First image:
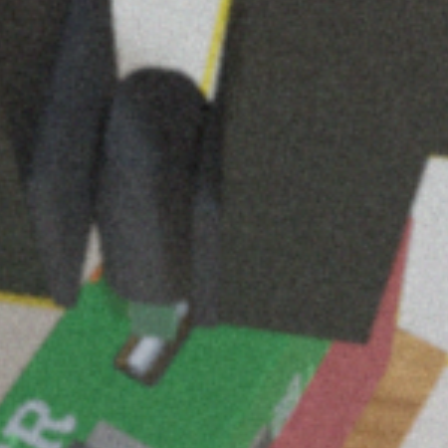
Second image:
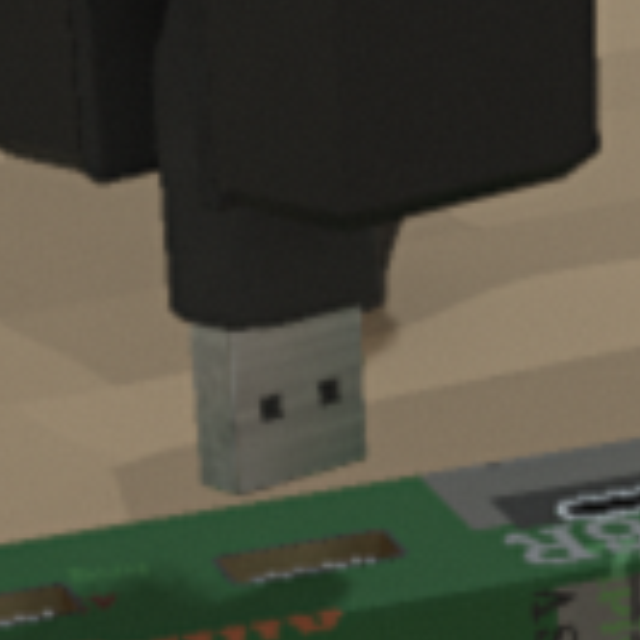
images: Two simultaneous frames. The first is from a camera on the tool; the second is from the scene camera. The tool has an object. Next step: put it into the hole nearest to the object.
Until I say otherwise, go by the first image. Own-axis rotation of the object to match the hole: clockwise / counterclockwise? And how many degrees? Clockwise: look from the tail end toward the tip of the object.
22° clockwise

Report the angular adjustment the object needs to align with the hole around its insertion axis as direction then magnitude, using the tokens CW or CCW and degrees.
CW 22

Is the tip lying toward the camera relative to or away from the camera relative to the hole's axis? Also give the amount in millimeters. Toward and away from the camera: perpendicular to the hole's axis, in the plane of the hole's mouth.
1.6 mm away

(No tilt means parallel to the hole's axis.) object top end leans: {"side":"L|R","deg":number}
{"side":"R","deg":3}

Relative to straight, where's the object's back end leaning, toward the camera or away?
It's leaning toward the camera.
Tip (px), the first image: [162, 287]
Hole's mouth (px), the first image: [163, 329]
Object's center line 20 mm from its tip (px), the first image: [158, 202]
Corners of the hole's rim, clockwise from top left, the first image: [174, 275], [212, 295], [152, 385], [113, 364]
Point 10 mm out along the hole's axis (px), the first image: [156, 288]
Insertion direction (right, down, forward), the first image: [0.06, 0.49, 0.87]
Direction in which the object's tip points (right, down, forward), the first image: [0.00, 0.44, 0.90]
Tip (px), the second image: [284, 472]
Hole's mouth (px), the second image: [310, 556]
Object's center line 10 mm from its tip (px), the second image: [276, 334]
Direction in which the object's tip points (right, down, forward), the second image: [0.04, 0.91, 0.41]
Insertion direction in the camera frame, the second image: [0.03, 0.87, 0.48]
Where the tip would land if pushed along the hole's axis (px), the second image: [290, 563]
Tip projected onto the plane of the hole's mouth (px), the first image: [167, 315]
